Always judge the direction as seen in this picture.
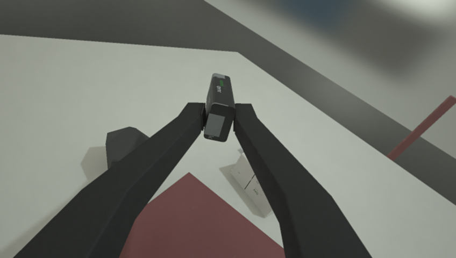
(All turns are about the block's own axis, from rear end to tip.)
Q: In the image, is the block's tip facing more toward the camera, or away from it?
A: Away

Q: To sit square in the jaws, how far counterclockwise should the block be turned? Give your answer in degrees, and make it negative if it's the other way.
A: 15

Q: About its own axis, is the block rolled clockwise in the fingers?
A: Yes
